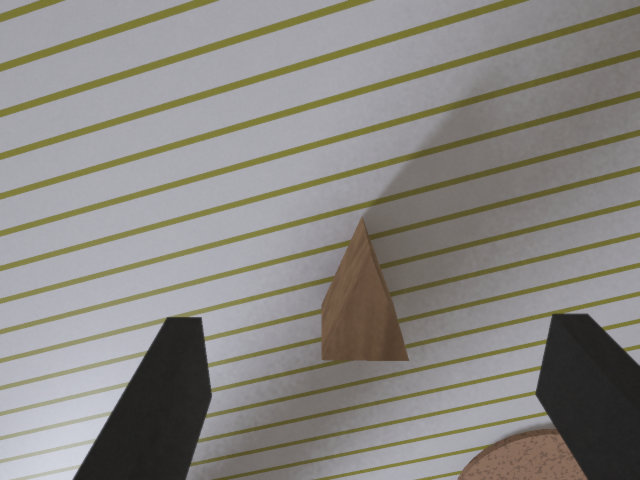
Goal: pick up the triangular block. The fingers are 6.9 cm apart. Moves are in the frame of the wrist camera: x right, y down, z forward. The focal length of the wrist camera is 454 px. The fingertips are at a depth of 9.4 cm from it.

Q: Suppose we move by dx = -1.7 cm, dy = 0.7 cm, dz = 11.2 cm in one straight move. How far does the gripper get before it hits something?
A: About 8.9 cm

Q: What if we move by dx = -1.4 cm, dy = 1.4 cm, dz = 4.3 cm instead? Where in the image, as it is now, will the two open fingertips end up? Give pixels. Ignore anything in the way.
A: [198, 365] and [426, 364]

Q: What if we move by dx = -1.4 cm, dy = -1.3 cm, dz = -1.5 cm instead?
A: [105, 301] and [504, 298]
